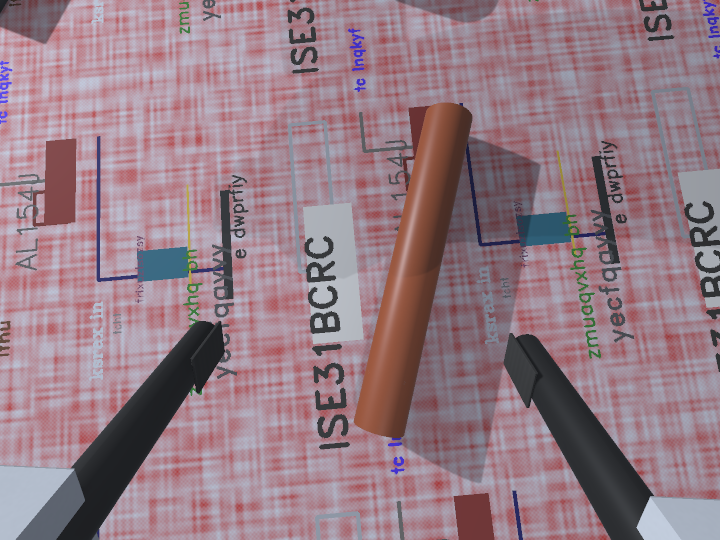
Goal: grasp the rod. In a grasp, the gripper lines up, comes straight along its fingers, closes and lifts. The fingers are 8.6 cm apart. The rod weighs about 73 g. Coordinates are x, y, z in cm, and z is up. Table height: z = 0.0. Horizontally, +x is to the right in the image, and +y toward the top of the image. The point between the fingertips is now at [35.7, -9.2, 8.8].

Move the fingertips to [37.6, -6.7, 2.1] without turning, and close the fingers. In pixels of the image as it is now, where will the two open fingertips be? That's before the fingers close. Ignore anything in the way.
[314, 279] and [491, 286]

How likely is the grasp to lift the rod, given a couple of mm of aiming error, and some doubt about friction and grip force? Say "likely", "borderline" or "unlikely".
borderline

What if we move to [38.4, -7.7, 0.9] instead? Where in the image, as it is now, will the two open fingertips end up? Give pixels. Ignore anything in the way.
[333, 300] and [501, 306]

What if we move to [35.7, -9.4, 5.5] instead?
[253, 338] and [475, 347]

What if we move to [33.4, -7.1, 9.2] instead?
[147, 264] and [431, 275]

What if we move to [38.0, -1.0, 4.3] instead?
[321, 147] and [512, 154]
